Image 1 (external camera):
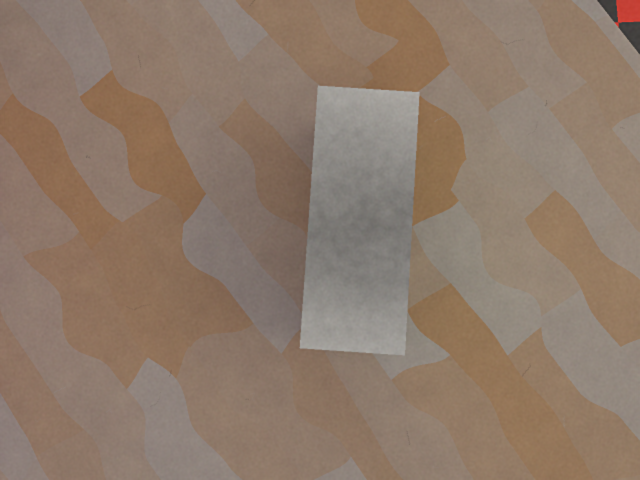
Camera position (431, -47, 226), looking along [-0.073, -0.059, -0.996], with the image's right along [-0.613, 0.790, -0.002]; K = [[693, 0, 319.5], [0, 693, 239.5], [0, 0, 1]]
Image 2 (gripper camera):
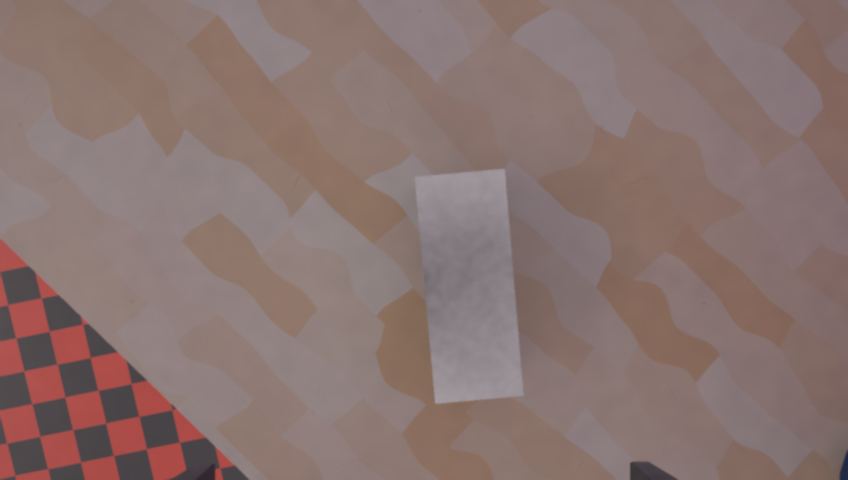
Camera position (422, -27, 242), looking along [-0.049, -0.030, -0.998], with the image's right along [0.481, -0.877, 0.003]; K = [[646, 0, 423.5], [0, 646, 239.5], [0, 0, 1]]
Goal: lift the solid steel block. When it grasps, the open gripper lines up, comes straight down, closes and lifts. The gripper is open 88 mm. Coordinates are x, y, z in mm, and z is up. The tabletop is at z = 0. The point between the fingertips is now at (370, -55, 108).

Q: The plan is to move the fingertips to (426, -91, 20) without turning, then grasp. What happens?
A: A finger hits the solid steel block on the way in.

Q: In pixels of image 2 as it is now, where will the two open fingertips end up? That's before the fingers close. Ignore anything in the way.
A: (465, 280) and (719, 279)

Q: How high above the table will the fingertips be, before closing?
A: 20 mm

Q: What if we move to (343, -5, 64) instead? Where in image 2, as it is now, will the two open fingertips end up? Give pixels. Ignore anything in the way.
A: (58, 412) and (374, 411)

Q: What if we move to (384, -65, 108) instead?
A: (284, 446) and (699, 444)

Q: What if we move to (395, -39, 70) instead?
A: (250, 310) and (579, 309)
